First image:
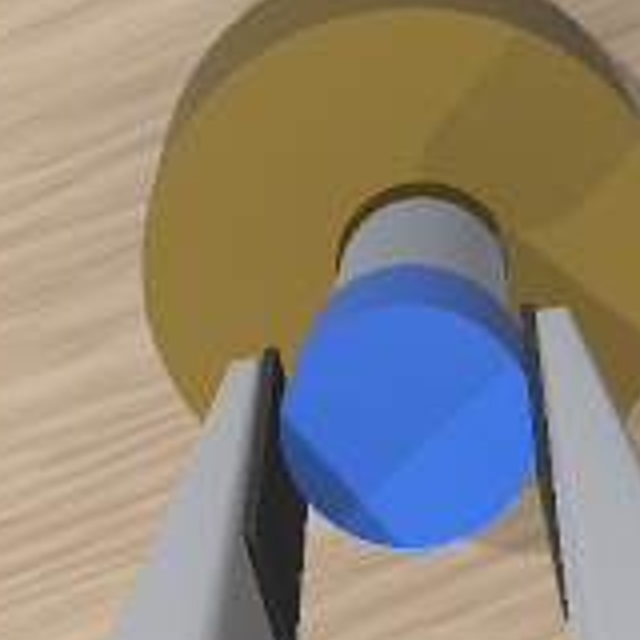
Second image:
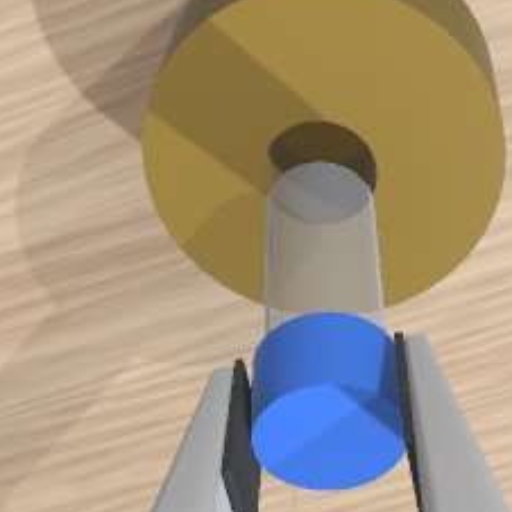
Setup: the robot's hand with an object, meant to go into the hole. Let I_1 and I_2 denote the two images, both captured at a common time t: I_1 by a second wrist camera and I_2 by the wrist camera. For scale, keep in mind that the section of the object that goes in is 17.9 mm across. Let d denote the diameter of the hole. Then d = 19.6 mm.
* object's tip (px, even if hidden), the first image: (423, 276)
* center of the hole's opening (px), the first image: (422, 264)
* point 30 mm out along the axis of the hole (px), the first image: (436, 372)
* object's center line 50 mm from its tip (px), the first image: (409, 417)
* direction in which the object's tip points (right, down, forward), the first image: [-0.02, -0.32, 0.95]
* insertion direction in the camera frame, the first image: [-0.09, -0.44, 0.89]
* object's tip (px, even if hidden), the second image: (319, 203)
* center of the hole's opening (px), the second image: (319, 174)
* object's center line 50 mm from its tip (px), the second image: (329, 422)
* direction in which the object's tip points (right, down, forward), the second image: [-0.07, -0.72, 0.69]
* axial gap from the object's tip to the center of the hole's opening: 7.6 mm
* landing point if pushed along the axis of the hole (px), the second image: (321, 182)
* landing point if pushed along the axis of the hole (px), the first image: (420, 252)

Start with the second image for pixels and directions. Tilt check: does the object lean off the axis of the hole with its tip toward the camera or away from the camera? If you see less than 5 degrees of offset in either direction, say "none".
toward

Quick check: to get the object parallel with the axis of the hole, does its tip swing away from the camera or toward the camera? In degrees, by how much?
away, 7 degrees

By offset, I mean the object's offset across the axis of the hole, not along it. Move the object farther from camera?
No

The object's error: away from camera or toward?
Away from the camera.

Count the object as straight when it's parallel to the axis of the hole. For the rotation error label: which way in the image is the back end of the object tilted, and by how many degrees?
Right, 4°

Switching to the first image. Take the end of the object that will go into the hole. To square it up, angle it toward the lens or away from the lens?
Toward the lens

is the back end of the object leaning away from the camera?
no
